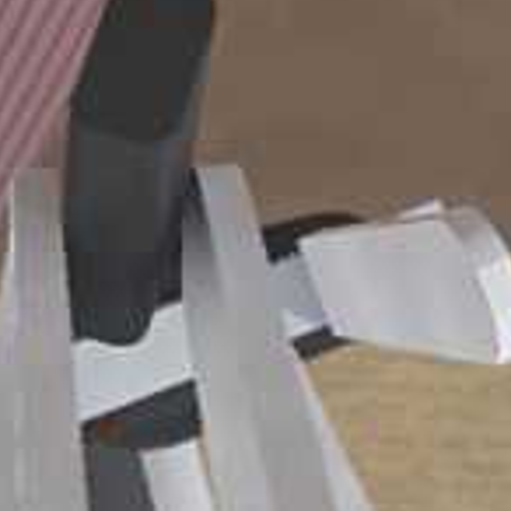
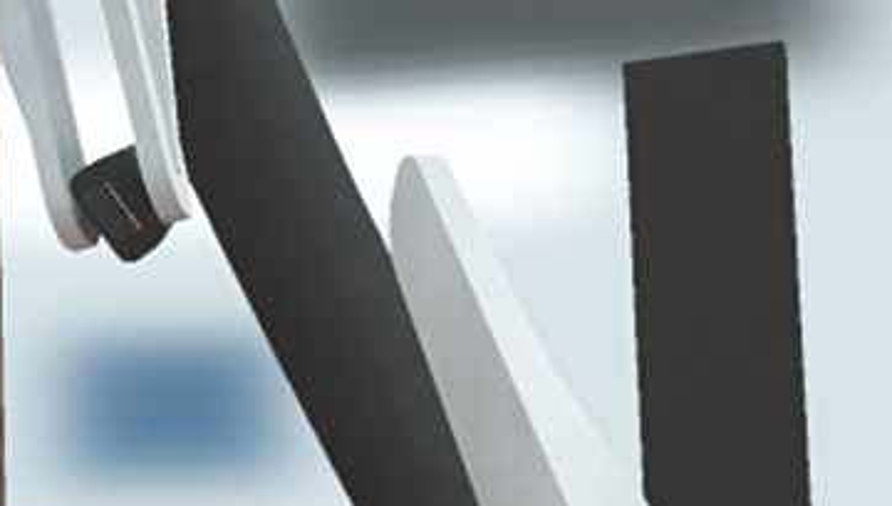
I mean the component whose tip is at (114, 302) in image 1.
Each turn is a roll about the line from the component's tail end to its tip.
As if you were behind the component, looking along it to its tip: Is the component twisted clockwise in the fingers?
yes
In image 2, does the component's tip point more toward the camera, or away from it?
toward
